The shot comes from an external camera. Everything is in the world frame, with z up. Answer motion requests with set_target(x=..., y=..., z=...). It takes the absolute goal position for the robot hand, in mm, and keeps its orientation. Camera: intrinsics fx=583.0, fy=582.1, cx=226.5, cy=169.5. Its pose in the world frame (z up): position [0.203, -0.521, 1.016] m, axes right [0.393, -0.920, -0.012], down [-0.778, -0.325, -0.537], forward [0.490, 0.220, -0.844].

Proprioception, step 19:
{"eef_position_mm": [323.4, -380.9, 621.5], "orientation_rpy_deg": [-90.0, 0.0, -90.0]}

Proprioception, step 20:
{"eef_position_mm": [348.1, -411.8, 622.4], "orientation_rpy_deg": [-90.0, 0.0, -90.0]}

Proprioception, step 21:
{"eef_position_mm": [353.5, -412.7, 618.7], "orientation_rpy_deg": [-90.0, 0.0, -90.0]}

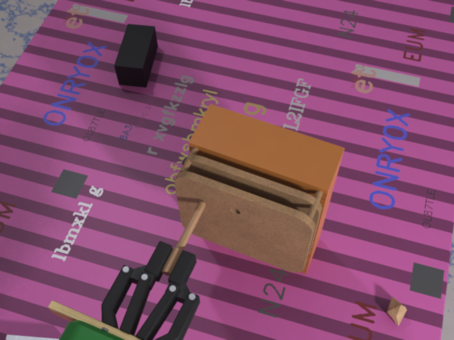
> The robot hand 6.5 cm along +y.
set_target(x=353.5, y=-347.7, z=618.7)

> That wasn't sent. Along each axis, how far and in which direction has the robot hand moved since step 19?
[30.1, -31.8, -2.8]

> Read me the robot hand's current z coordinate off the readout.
618.7 mm
